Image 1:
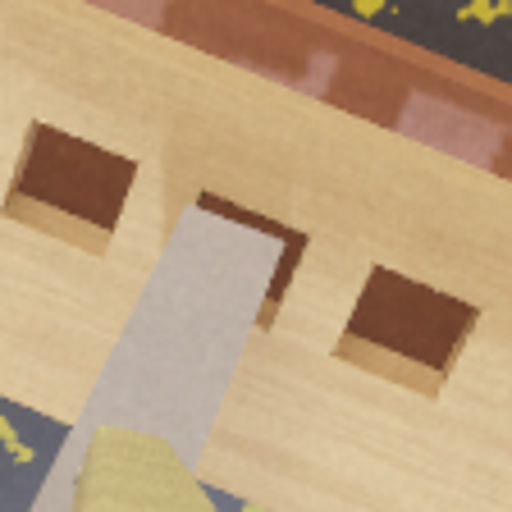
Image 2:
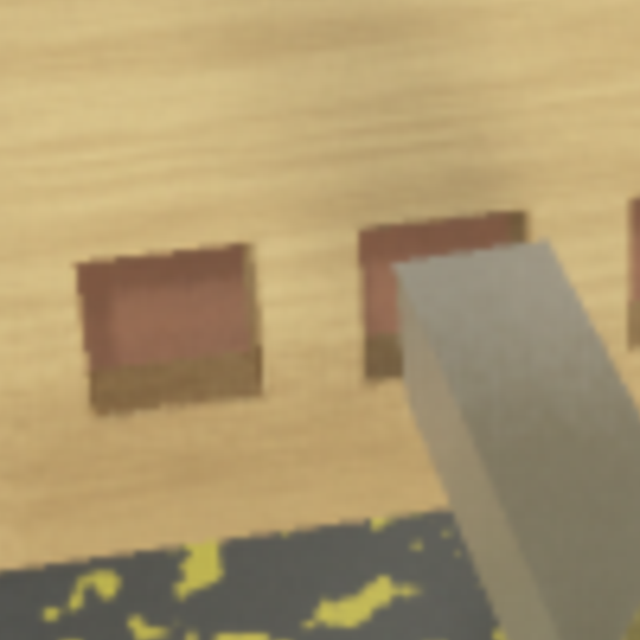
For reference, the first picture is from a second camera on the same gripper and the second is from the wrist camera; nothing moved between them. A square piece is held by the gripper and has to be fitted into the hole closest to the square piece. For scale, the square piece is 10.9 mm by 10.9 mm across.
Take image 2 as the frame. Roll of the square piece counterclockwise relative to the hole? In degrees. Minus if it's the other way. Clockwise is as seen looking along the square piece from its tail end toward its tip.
1.9
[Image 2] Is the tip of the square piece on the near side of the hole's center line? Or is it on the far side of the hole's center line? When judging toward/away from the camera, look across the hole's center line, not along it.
far side
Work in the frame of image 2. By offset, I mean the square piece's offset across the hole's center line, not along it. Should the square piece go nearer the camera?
Yes
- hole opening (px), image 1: (236, 262)
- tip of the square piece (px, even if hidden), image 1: (220, 264)
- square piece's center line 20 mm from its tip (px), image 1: (180, 352)
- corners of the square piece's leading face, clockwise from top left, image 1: (191, 207), (280, 242), (249, 320), (162, 286)
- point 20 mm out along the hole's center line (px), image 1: (198, 349)
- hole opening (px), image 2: (447, 298)
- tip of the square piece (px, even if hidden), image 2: (474, 316)
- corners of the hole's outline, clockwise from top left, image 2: (358, 231), (529, 211), (532, 362), (367, 383)
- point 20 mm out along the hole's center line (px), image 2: (513, 440)
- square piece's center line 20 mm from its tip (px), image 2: (542, 462)
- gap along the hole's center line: 2.5 mm
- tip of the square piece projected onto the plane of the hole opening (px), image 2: (466, 300)
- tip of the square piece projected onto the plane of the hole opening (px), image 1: (225, 254)
